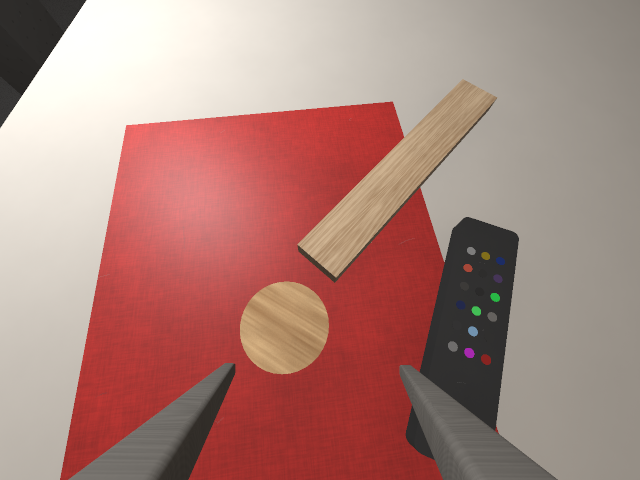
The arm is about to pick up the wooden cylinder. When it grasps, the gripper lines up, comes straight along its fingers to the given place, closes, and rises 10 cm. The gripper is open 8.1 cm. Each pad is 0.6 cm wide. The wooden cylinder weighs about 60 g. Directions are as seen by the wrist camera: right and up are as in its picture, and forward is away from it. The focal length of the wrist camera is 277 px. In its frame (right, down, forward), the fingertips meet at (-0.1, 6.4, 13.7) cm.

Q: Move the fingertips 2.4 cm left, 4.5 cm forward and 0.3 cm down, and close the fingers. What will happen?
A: The fingers miss it, and close on air.

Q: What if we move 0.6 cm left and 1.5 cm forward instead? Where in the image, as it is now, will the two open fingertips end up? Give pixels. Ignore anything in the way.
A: (233, 355) and (381, 356)

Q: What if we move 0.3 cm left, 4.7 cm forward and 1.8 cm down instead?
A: (252, 362) and (374, 364)

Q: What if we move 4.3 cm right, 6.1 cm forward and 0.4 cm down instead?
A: (321, 333) and (434, 334)
